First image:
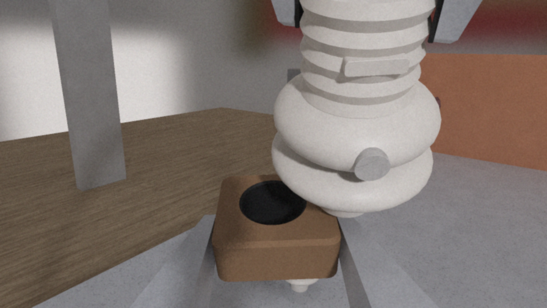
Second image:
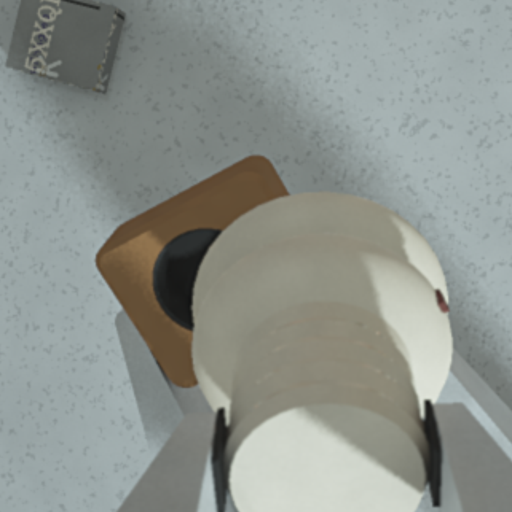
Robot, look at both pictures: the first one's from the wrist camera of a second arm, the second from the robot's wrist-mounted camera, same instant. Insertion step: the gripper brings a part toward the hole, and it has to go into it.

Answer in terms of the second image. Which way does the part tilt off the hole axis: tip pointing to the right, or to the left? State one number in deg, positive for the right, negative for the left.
-4
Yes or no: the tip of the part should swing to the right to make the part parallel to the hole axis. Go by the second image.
Yes
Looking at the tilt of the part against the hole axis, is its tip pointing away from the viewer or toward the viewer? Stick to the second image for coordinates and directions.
Toward
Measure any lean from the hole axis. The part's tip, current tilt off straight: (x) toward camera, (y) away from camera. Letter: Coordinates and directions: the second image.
x
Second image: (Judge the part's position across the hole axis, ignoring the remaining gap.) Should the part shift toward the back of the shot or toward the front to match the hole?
Toward the back
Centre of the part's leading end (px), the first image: (343, 195)
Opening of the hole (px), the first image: (272, 200)
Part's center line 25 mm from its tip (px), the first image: (348, 150)
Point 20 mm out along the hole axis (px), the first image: (271, 164)
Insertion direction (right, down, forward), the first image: [0.04, 0.84, 0.54]
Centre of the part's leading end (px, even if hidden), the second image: (318, 258)
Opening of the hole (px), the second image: (208, 282)
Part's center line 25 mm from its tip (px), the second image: (320, 308)
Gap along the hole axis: 6.5 mm
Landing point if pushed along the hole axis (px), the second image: (318, 250)
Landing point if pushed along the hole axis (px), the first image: (342, 206)
